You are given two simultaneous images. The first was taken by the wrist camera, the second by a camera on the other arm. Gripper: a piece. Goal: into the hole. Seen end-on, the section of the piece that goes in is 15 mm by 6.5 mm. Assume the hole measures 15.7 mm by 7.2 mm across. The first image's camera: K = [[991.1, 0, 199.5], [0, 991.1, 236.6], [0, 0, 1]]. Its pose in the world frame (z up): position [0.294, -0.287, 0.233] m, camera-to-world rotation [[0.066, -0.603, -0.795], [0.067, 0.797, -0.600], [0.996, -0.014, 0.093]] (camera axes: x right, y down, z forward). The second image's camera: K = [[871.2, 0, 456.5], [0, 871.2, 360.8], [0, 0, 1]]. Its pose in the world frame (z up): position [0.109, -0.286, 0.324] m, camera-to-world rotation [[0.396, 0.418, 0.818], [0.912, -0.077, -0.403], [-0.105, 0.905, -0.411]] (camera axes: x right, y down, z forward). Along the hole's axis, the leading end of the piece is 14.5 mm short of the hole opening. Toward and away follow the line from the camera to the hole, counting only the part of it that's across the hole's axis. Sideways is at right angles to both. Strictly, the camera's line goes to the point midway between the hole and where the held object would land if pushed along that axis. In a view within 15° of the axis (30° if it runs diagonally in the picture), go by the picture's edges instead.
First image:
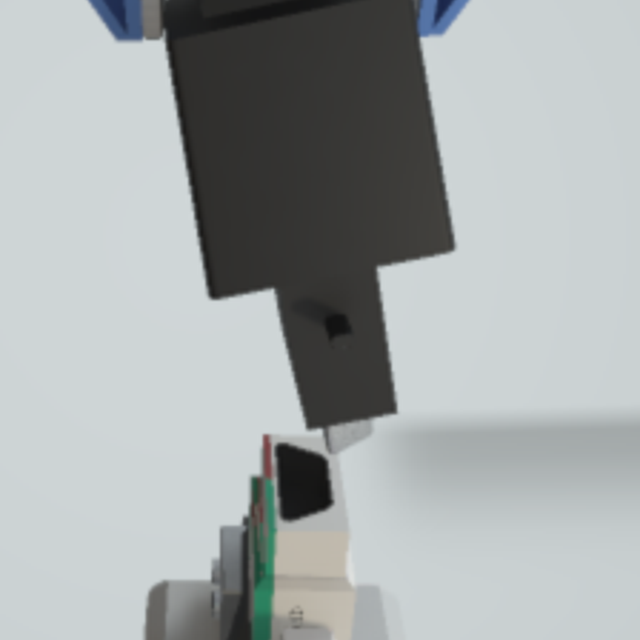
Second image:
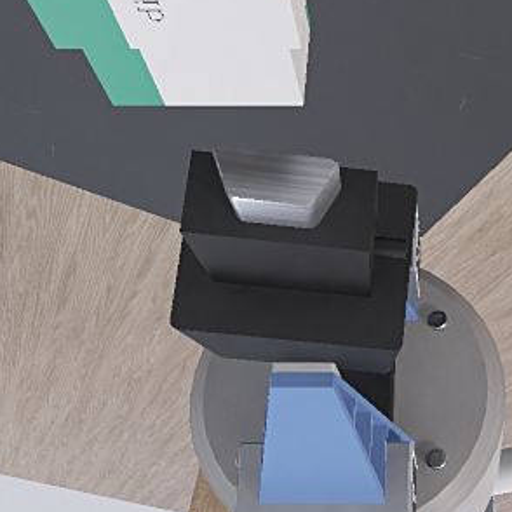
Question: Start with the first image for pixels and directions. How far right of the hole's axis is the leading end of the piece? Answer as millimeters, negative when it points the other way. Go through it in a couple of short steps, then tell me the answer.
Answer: Leading end at (343, 418), hole at (303, 480)
Gap along the axis ≈ 14.5 mm
Pushed straight in, it lands at (335, 499)
Its miss has a component of 33.3 px right
Scale that way ≈ 7.12 px/mm
Offset = 33.3 / 7.12 = 4.7 mm
=> +4.7
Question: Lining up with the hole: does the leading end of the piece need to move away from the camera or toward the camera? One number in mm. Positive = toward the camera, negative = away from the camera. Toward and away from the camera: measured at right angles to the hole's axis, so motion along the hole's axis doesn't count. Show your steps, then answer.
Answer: The first image: leading end at (343, 418), hole at (303, 480)
The second image: leading end at (272, 176), hole at (214, 63)
Let g be the gap along the axis, d the offset away from the first image's camera, and s the offset to the right in the first image
s ≈ 4.7 mm
In the first image it looks 8.5 mm out along the axis: 0.73 g + 0.68 d - 0.01 s = 8.5
In the second image it looks 1.9 mm across the axis (right is positive): -0.97 d - 0.22 s = 1.9
Solving: g = 14.5 mm, d = -3.0 mm
=> -3.0
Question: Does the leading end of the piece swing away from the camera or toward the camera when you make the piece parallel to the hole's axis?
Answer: Away
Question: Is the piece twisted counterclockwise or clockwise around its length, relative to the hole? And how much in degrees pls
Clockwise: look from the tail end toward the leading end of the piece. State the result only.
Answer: Counterclockwise, 4°
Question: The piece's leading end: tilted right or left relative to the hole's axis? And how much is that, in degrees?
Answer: Right, 13°
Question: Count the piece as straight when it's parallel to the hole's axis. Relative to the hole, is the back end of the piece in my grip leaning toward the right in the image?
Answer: No
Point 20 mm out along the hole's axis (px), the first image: (312, 368)
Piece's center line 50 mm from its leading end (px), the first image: (281, 55)
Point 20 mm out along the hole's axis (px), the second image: (254, 174)
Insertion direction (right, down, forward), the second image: [0.00, -0.39, -0.92]
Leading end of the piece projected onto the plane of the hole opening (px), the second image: (245, 94)
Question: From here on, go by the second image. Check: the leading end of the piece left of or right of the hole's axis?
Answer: Right
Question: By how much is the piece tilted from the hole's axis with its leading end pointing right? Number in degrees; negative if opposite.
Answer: 0
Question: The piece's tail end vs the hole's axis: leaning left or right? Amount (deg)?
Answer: 0°
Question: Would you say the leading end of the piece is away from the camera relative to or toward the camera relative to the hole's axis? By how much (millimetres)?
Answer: Toward, 5.2 mm
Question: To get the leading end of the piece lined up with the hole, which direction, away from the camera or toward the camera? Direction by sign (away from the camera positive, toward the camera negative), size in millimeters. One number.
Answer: +5.2
